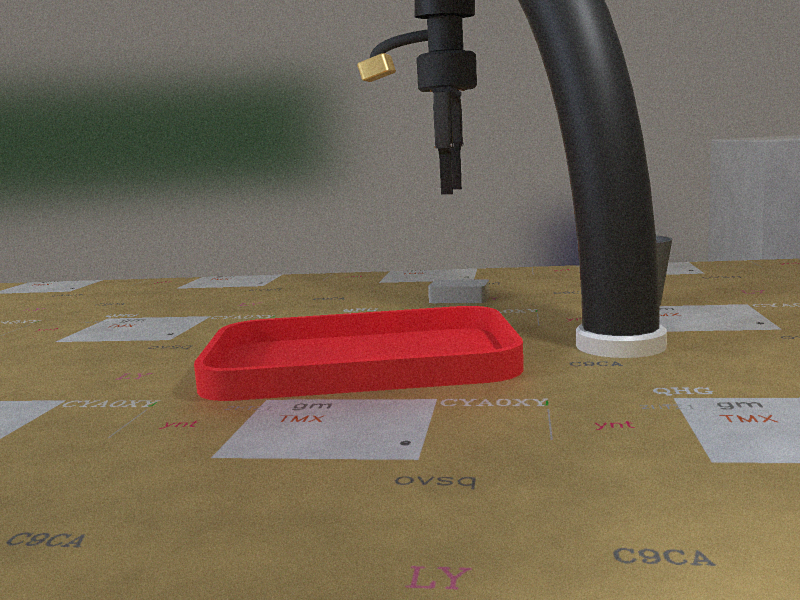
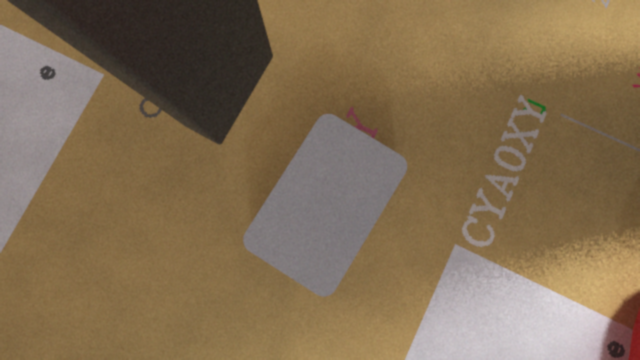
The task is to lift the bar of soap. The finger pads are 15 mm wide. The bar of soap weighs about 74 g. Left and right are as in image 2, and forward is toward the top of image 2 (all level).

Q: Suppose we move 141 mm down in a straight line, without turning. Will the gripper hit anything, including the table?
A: Yes.
